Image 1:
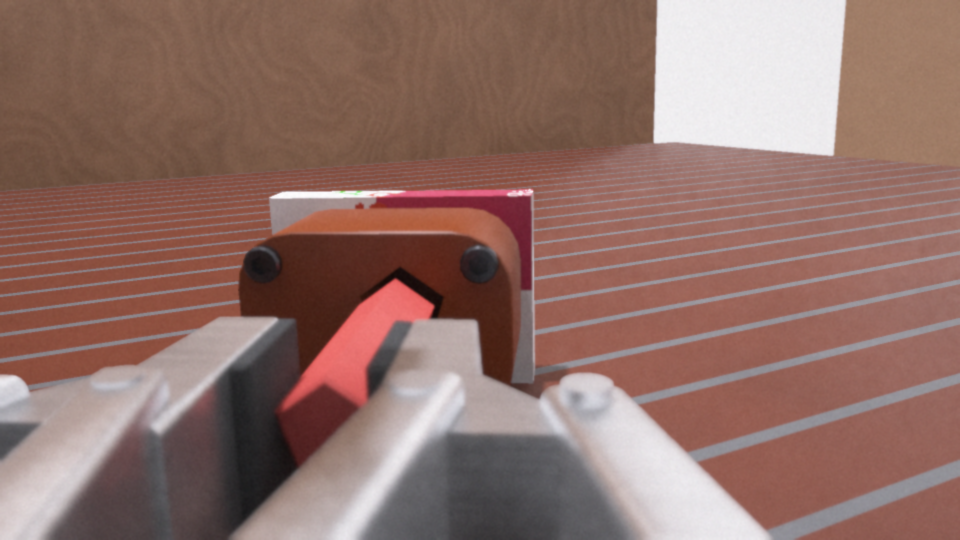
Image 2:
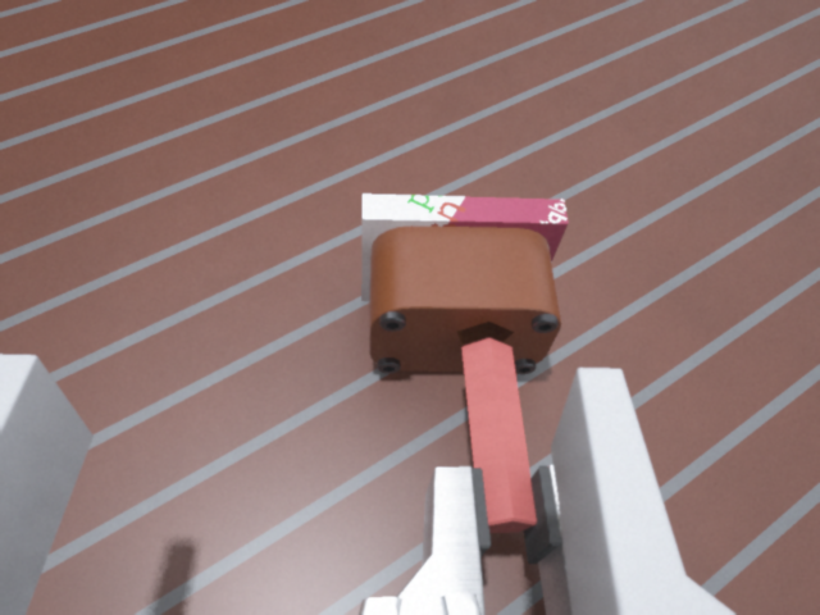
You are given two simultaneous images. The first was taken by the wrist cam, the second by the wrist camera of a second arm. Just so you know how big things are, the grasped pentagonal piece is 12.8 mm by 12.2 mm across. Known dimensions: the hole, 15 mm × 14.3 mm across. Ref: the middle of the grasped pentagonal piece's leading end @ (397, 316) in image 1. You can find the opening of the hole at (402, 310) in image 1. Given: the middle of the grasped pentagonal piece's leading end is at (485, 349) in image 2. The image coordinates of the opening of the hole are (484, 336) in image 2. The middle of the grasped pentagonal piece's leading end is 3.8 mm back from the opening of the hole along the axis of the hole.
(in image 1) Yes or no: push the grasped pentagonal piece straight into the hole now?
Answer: Yes. It's lined up and straight, so slide it straight in.

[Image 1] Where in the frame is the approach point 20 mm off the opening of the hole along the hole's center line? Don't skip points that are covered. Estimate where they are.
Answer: (375, 347)

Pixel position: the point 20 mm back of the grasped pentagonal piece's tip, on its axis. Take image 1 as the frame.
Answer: (372, 356)

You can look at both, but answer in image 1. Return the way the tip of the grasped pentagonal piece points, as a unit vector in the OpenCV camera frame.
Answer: [0.08, -0.24, 0.97]

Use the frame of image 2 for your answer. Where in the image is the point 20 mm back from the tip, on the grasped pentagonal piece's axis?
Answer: (494, 422)

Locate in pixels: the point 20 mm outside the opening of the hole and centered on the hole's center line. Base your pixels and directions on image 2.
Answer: (490, 407)

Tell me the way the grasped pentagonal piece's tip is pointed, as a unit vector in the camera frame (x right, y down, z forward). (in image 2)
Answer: [-0.05, -0.85, 0.52]

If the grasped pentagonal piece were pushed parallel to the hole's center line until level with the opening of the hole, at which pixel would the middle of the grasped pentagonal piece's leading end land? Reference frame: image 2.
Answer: (483, 336)

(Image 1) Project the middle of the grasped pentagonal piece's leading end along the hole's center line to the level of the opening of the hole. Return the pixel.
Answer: (402, 310)
